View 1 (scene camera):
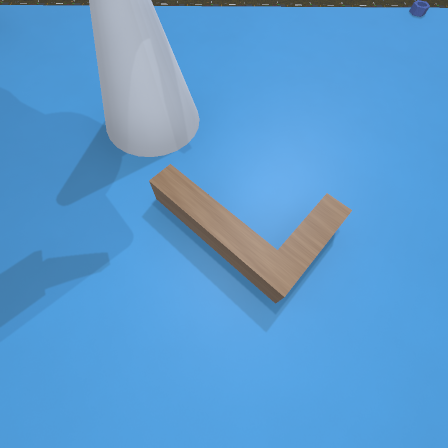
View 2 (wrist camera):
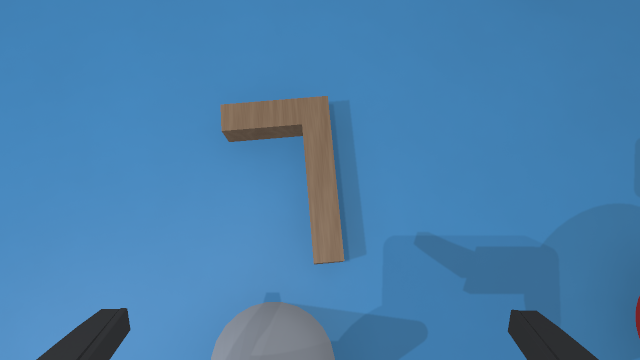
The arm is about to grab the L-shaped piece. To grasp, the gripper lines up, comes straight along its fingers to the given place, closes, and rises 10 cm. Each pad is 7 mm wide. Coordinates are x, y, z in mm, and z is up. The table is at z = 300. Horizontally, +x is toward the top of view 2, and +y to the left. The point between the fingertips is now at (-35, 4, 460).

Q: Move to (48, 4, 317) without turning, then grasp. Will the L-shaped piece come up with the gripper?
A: Yes
